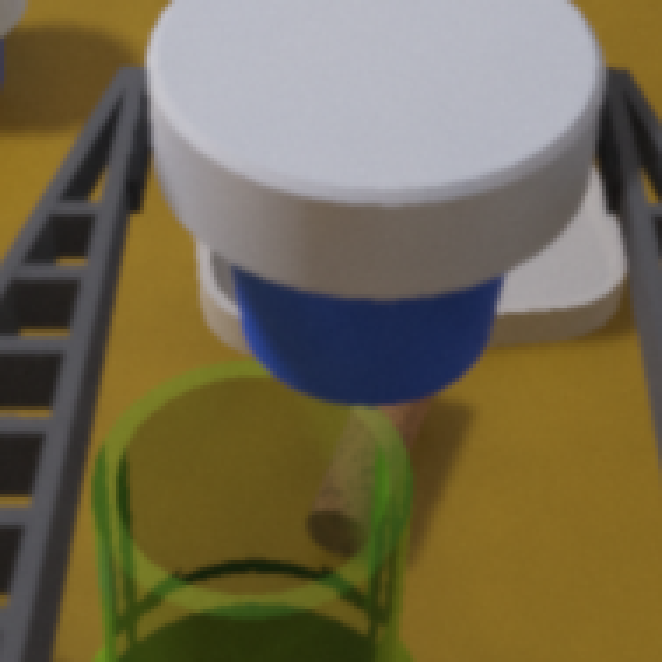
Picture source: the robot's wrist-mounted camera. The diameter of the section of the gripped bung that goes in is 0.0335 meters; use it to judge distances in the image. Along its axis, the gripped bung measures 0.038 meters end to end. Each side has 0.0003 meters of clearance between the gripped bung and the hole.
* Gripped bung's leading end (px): (366, 311)
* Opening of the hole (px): (252, 478)
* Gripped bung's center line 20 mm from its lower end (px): (371, 180)
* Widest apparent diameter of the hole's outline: 273 px
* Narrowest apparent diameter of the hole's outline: 218 px
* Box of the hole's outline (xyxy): [115, 376, 387, 595]
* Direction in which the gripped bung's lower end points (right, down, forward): [-0.02, 0.80, 0.60]
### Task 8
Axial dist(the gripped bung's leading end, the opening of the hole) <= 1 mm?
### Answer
No
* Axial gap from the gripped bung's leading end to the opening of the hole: 2.61 cm
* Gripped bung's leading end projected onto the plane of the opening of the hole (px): (357, 458)
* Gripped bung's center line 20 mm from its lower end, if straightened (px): (374, 180)
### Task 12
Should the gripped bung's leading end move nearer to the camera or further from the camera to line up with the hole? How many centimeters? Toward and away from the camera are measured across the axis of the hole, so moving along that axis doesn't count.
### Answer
0.35 cm nearer
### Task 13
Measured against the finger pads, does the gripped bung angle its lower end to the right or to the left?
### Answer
Left
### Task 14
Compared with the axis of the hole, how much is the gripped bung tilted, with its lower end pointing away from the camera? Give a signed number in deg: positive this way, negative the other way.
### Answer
0.1
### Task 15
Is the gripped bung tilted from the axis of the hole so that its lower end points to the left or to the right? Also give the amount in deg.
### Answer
0.8° right
